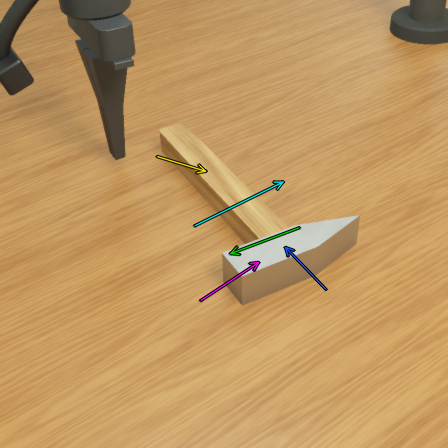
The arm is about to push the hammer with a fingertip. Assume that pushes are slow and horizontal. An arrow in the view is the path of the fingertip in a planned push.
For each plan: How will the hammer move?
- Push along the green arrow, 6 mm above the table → It slides, and turns counterclockwise by about 45° (seen from above).
